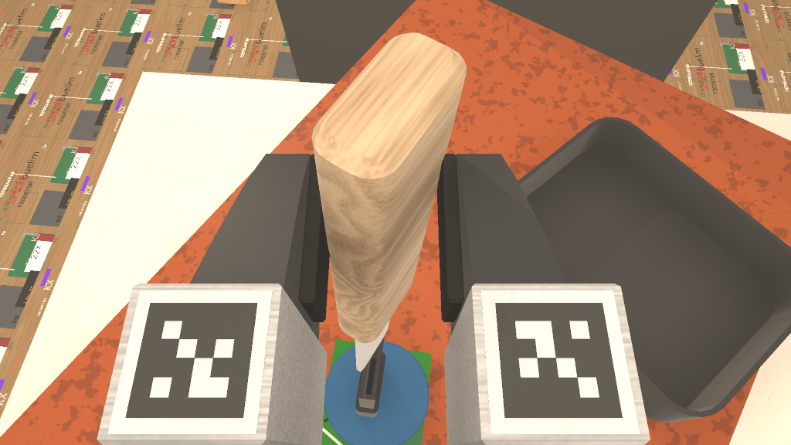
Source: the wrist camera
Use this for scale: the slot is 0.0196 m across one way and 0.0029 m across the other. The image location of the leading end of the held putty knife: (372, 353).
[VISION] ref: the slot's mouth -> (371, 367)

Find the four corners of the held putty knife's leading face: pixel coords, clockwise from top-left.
(379, 339), (381, 340), (364, 367), (362, 366)

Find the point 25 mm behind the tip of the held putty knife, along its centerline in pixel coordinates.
(373, 336)

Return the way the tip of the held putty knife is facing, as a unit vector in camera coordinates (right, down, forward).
[-0.07, 0.46, 0.89]

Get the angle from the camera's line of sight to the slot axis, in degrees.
9

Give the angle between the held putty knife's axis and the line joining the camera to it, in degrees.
12

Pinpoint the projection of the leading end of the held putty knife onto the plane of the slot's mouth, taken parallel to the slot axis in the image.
(372, 355)

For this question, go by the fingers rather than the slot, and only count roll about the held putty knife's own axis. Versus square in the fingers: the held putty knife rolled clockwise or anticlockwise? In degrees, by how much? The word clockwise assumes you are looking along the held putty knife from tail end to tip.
31° clockwise

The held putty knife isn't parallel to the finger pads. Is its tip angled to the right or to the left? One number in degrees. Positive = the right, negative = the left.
-4

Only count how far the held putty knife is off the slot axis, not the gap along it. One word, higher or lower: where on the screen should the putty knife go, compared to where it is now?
lower

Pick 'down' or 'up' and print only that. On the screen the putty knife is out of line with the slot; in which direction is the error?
up

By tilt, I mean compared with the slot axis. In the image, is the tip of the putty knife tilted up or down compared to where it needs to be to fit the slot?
down

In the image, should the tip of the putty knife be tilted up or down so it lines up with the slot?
up

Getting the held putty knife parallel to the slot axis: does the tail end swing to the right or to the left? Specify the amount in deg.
0°

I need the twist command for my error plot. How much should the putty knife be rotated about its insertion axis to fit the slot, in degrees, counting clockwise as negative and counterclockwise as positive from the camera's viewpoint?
24°
